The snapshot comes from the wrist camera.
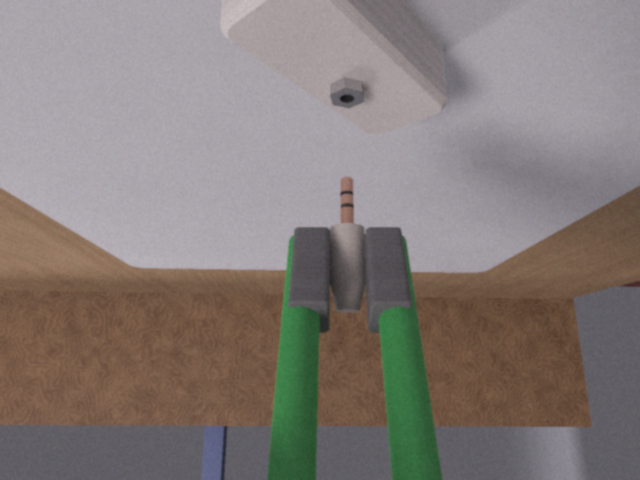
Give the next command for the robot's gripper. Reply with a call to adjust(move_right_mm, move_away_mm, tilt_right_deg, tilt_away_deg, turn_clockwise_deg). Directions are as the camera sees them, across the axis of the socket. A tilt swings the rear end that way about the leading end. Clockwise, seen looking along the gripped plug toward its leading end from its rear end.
adjust(0.3, 0.0, 0, 0, 0)
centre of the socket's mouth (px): [347, 98]
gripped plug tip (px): [346, 178]
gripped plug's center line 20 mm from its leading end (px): [347, 251]
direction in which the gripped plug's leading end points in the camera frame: [0.01, -0.96, 0.28]
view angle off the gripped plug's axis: 66°
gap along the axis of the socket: 24.2 mm
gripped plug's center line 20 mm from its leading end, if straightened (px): [347, 251]
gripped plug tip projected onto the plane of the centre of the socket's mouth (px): [346, 98]
